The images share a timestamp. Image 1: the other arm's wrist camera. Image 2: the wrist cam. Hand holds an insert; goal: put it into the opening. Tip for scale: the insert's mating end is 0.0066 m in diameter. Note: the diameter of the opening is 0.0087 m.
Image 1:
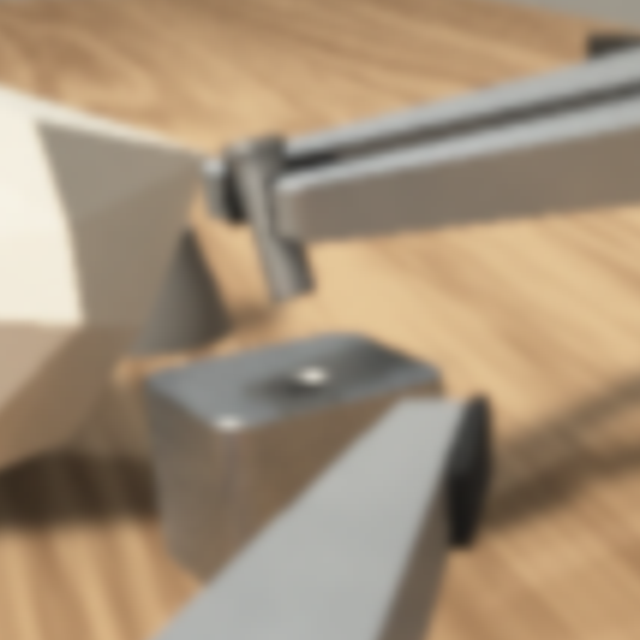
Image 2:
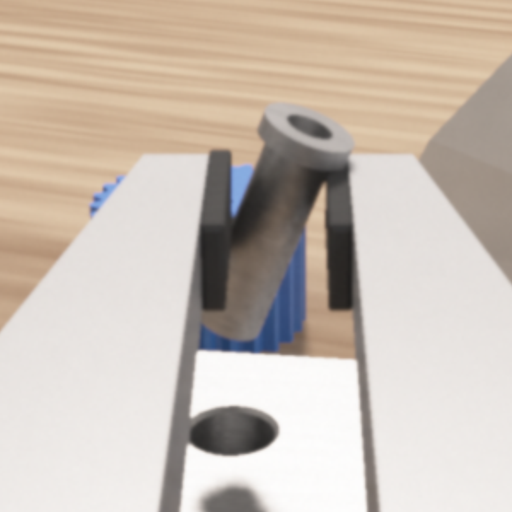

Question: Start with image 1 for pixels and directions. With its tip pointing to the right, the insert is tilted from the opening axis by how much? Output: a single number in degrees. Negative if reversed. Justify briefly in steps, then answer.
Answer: Tip at [294, 297]
20 mm back along its center line: [255, 155]
If it were straight, that would be at [280, 151]
The difference has a component of 25.7 px to the left
At about 7.75 px/mm, that's 25.7 / 7.75 = 3.3 mm
Its upper end leans asin(3.3 / 20) = 9° that way, so its tip points to the right
Final answer: +9
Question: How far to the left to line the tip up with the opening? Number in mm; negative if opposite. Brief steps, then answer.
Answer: Tip at [294, 297], opening at [299, 384]
Gap along the axis ≈ 12.5 mm
Pushed straight in, it lands at [303, 384]
Its miss has a component of 3.8 px to the right
Scale that way ≈ 7.5 px/mm
Offset = 3.8 / 7.5 = 0.5 mm
Final answer: +0.5
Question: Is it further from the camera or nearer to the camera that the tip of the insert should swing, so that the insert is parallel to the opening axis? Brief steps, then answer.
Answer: If it were straight, the insert would be seen about 75° from end-on
It's seen about 94° from end-on
Its upper end leans 94 - 75 = 19° further from the camera, so its tip points nearer to the camera
Final answer: Further
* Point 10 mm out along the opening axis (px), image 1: [292, 314]
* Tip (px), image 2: [227, 320]
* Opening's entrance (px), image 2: [232, 430]
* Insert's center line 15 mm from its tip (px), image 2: [283, 188]
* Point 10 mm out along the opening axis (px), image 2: [230, 341]
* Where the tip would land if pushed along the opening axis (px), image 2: [229, 432]
